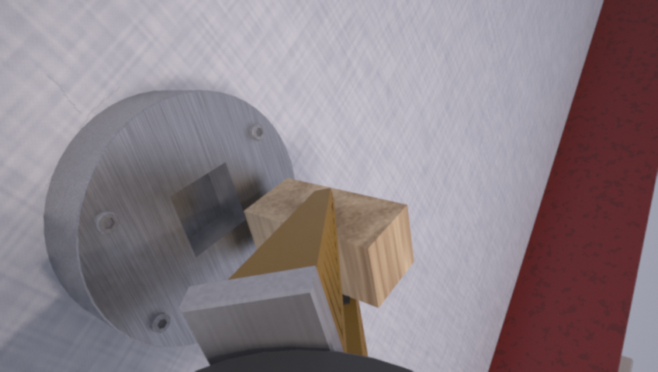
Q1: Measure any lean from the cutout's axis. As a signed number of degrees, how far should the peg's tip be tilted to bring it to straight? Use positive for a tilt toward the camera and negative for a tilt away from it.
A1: -2°
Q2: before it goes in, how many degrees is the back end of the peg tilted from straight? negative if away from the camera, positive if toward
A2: -2°
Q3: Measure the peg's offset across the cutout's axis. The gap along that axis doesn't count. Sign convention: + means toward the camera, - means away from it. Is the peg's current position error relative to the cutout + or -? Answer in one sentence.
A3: The error is -.
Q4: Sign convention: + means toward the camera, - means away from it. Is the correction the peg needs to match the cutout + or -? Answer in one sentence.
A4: The correction is +.
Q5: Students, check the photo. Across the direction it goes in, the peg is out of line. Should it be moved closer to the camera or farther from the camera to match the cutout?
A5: Closer
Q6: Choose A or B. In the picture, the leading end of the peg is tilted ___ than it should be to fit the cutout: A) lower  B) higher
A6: B
